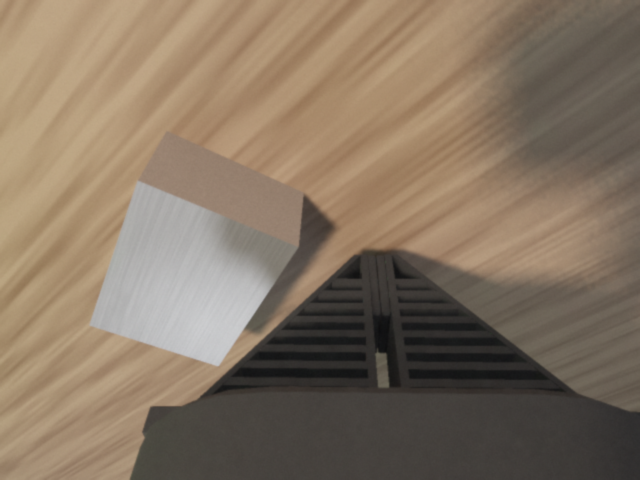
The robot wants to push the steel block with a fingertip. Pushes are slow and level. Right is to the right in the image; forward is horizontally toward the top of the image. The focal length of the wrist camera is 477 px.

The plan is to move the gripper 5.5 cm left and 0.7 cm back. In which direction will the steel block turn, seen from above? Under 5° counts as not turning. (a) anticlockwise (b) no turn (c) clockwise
c
